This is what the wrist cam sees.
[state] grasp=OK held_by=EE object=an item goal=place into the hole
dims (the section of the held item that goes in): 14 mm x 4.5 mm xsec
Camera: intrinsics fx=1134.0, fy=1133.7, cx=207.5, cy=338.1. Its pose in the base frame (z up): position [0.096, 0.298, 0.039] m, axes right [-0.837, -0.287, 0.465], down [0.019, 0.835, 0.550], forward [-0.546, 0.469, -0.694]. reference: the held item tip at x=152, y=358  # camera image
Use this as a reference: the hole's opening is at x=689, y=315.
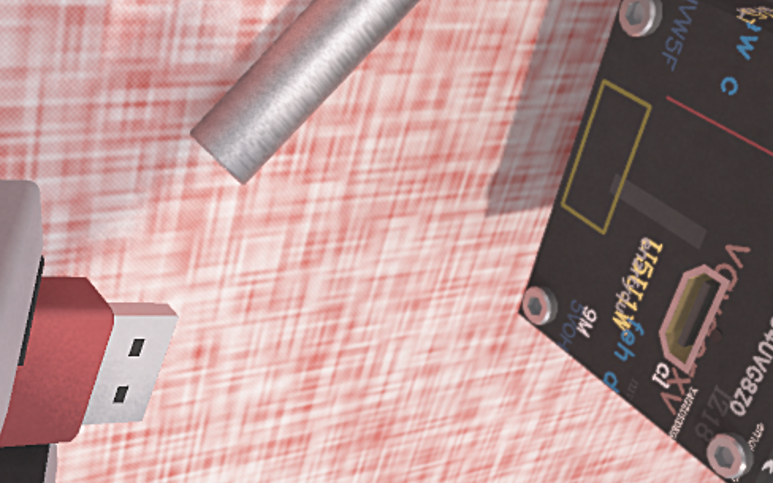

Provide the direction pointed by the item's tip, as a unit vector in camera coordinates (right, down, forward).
[0.81, -0.01, 0.58]
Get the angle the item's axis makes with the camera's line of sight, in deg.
57 deg
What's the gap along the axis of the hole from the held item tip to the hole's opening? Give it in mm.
90.1 mm
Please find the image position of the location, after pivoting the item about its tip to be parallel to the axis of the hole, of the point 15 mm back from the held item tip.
x=24, y=385
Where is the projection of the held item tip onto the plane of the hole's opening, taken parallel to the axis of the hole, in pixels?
x=705, y=244
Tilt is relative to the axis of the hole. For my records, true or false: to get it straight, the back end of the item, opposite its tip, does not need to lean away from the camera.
False
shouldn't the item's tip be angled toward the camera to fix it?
yes
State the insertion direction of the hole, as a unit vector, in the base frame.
[-0.98, -0.19, 0.00]
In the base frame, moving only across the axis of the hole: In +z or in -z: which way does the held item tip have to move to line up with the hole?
+z
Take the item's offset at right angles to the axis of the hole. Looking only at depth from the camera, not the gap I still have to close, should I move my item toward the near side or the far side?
Toward the far side.
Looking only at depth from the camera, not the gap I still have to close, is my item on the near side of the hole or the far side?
It's on the near side.
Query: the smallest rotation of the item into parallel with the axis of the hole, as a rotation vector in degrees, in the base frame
[0, 2, 13]
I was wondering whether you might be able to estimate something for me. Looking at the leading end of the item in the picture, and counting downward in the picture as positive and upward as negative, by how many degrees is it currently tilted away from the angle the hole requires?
+8°
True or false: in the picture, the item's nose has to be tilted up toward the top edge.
True
